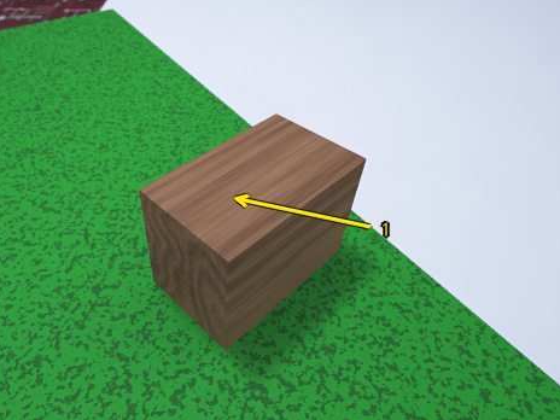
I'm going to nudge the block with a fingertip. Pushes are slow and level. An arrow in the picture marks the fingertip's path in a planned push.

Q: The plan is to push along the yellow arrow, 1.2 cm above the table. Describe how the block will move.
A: It slides, and turns counterclockwise by about 40° (seen from above).
